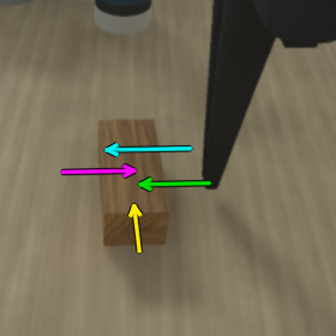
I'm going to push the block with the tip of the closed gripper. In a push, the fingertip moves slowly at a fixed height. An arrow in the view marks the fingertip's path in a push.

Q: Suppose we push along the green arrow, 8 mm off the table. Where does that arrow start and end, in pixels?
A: From (209, 183) to (140, 184)

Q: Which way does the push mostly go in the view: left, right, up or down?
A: left

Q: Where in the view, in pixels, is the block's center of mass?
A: (130, 178)

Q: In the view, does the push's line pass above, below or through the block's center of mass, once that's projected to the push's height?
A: Through it

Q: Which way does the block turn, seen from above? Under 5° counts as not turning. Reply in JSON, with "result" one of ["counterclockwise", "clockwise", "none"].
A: {"result": "none"}
